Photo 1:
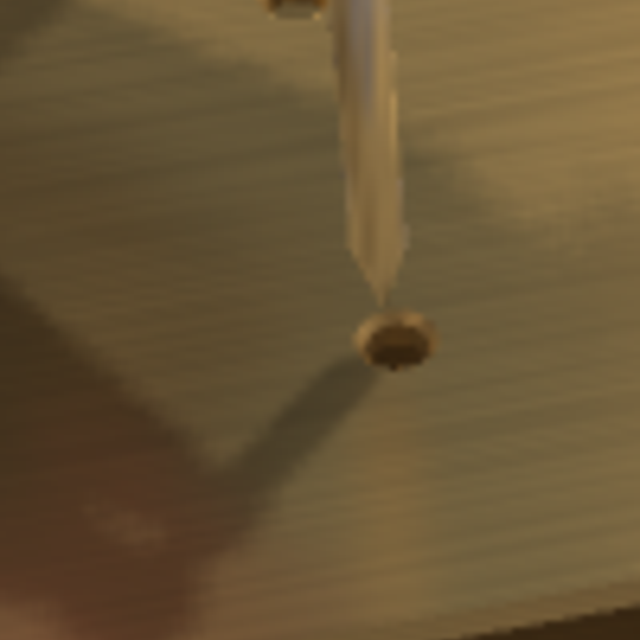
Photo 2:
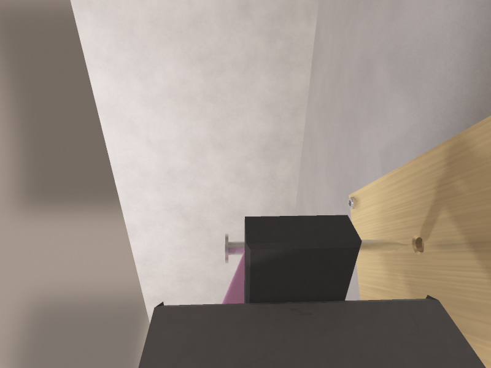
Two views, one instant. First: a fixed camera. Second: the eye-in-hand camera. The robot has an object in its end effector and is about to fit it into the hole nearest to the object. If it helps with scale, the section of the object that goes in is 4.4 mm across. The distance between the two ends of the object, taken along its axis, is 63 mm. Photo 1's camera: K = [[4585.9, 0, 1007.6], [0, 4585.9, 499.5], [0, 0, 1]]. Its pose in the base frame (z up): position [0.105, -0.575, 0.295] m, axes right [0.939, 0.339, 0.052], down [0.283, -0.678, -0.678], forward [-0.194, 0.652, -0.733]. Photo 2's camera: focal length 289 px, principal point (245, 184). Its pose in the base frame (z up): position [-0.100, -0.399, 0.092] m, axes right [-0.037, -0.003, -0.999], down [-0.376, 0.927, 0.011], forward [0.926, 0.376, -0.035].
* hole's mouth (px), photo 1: (397, 340)
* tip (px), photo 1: (382, 303)
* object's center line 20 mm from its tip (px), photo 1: (368, 119)
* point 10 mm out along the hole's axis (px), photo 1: (391, 251)
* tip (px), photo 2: (407, 245)
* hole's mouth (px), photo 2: (417, 244)
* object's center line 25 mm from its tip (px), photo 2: (336, 246)
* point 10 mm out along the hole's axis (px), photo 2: (389, 245)
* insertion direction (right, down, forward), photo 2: [1.00, -0.01, 0.04]
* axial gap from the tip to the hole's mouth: 4.2 mm
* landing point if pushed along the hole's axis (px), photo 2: (419, 245)
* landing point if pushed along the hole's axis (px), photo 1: (385, 340)
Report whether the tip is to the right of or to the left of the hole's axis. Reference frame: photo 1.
left
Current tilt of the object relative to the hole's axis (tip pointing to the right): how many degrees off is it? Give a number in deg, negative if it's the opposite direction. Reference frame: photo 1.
1
